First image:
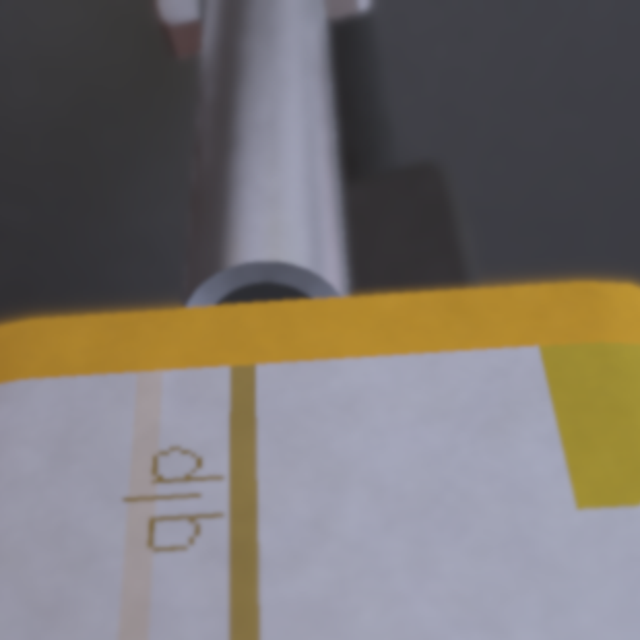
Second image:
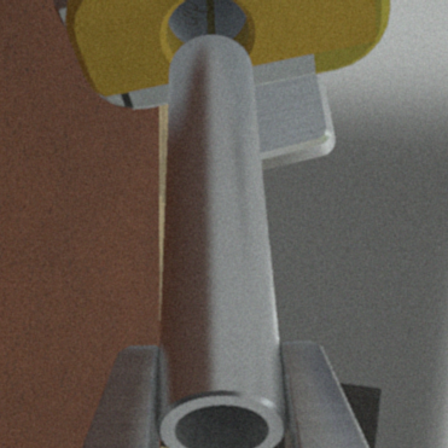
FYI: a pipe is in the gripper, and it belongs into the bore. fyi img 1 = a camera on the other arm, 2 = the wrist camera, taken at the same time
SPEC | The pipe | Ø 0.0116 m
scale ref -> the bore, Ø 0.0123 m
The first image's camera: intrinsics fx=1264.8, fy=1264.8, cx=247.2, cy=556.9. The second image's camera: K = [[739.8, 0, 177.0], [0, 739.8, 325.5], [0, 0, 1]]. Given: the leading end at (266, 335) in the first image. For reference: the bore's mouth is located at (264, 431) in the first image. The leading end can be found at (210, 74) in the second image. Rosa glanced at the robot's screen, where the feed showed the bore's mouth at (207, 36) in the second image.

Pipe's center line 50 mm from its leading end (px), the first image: (265, 23)
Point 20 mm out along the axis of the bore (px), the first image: (260, 238)
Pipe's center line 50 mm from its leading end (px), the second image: (219, 354)
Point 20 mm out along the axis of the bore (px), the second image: (210, 124)
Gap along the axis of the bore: 9.4 mm
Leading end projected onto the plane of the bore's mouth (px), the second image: (209, 35)
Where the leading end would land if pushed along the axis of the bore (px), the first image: (268, 432)

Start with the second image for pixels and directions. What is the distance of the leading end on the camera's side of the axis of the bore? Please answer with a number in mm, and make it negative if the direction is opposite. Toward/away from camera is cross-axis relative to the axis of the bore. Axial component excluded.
0.2

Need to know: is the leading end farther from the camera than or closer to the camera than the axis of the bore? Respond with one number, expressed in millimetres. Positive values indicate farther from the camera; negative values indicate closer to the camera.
-0.2

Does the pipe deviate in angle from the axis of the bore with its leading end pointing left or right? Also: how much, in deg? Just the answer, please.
0°

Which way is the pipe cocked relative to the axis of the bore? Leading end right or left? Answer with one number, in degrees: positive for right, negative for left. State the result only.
0

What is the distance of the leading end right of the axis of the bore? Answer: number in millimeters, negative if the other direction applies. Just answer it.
0.2

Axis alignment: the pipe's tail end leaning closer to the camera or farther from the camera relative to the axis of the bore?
Closer

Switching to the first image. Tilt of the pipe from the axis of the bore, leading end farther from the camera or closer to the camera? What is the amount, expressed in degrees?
Closer, 4°

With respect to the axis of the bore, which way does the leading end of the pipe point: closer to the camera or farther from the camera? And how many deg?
Closer, 4°
